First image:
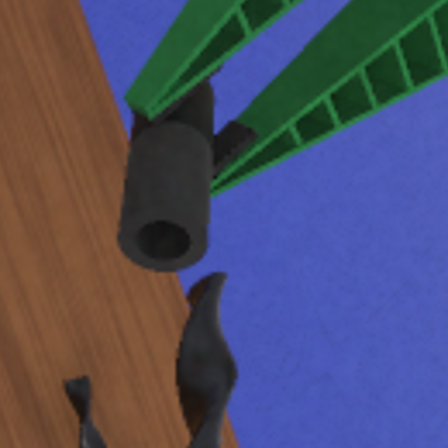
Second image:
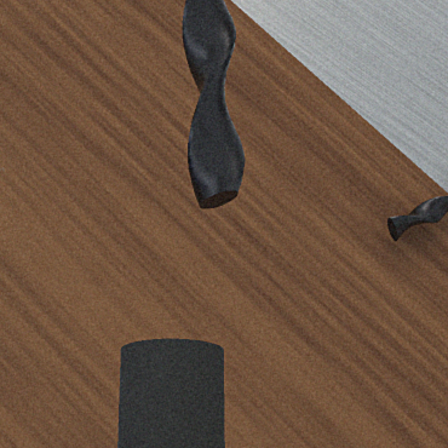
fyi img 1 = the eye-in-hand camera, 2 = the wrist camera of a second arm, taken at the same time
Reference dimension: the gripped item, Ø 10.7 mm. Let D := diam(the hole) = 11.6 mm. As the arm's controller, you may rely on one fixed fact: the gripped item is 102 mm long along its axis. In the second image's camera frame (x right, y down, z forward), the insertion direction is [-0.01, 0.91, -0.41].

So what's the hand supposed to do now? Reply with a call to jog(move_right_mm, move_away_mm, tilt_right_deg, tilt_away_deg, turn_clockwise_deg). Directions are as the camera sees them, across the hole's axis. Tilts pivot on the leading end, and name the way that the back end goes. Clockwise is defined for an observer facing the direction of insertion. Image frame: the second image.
jog(-8.5, 13.7, 2, 1, 0)
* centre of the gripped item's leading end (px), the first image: (206, 287)
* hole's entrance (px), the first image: (163, 241)
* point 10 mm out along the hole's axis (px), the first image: (160, 276)
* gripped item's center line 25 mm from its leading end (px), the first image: (206, 401)
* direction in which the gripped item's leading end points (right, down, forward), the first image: [0.00, -0.77, 0.63]
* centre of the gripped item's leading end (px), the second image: (218, 200)
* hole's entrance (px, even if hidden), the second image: (172, 350)
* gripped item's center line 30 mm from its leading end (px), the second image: (210, 55)
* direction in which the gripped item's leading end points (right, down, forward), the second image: [0.04, 0.92, -0.39]
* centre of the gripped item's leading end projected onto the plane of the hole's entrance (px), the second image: (220, 333)
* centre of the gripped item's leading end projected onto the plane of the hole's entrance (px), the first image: (210, 196)
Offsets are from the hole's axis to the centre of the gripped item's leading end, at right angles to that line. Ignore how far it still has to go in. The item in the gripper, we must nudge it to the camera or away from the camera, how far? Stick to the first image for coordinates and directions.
Away from the camera, 13.3 mm.
